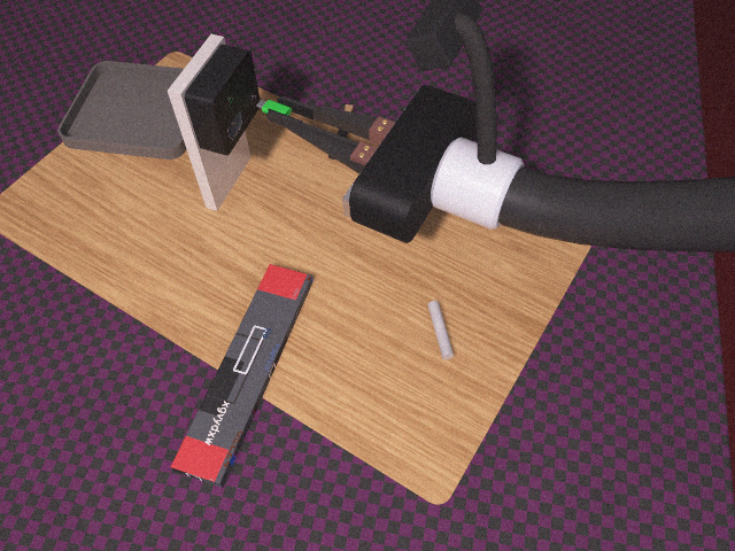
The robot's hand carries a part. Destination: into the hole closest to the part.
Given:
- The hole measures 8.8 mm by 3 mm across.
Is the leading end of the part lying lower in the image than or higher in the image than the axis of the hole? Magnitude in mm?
1.4 mm lower
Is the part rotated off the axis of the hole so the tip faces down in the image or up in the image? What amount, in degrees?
5° up
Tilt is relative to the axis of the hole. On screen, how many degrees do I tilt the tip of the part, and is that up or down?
5°, down
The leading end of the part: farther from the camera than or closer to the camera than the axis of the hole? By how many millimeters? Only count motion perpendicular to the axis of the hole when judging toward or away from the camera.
Unclear from this view: probably between 0.0 mm and 10.0 mm farther. I'd look again from closer, or from another side.
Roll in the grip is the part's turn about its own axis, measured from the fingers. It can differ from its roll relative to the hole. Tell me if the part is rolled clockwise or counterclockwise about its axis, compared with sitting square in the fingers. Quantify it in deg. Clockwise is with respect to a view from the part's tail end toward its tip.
Can't tell exactly from this view: somewhere between 48° clockwise and 6° counterclockwise. A closer look or another angle would help.
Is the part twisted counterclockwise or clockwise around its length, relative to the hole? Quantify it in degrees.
Hard to tell from this view: probably between 41° clockwise and 14° counterclockwise. I'd look again from closer, or from another side.
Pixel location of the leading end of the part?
(258, 103)
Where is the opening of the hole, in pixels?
(253, 100)
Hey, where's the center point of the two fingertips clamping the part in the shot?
(273, 107)
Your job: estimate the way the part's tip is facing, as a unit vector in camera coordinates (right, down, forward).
[-0.88, -0.38, 0.29]
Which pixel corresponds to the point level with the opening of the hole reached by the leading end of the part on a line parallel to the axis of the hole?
(254, 102)
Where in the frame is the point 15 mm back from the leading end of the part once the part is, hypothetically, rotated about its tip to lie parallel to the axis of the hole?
(274, 107)
